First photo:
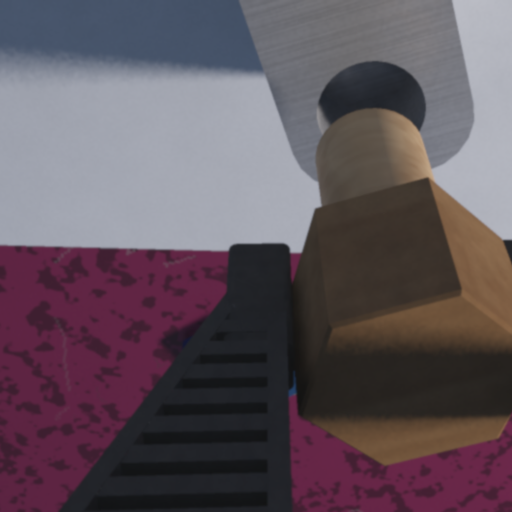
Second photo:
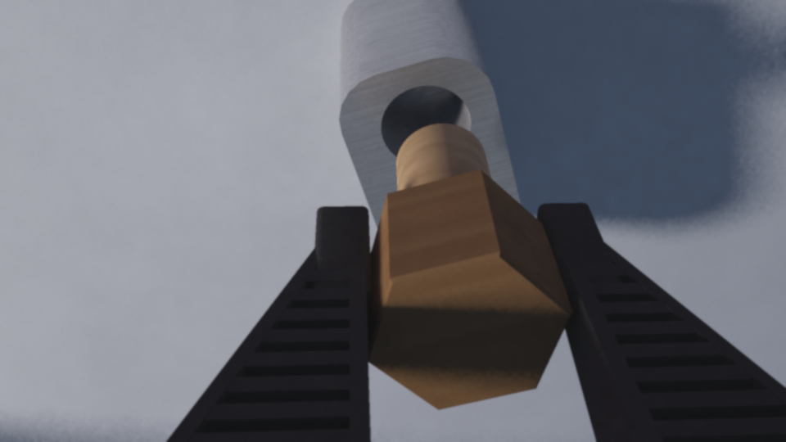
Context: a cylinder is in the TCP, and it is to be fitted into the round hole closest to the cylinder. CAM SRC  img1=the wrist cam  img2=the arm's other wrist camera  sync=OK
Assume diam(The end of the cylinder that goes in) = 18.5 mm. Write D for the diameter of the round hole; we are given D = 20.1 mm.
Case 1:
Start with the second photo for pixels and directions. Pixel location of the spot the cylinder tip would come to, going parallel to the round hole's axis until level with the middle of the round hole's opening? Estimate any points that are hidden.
[434, 126]

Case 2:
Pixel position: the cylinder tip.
[440, 160]

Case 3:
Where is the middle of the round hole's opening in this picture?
[426, 126]

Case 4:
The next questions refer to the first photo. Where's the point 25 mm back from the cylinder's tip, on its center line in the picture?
[388, 240]

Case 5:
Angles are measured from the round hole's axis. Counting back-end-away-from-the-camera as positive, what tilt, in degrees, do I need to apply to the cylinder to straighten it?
-3.2 degrees

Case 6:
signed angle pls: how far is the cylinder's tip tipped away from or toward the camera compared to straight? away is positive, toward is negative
-3.2°

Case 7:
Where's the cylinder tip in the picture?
[368, 151]

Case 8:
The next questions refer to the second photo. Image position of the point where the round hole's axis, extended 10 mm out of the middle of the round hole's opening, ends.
[429, 149]

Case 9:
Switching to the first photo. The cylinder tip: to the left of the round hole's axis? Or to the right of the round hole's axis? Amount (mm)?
left, 2 mm

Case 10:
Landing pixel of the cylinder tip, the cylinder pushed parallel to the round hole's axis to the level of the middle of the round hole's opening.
[361, 112]

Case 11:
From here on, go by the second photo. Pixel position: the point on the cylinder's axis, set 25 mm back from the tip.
[450, 226]

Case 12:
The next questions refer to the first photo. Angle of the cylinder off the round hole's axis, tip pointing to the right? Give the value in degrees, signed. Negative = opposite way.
-0.9

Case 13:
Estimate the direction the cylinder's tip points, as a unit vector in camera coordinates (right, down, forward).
[-0.07, -0.62, 0.78]

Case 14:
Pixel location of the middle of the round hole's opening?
[371, 112]

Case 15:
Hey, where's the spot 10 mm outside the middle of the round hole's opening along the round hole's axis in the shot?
[376, 138]

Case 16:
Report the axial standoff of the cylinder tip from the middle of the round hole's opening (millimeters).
15 mm

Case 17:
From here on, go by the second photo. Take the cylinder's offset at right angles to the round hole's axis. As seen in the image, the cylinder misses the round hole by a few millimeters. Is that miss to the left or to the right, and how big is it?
To the right, 2 mm

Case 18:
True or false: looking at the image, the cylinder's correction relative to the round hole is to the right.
False
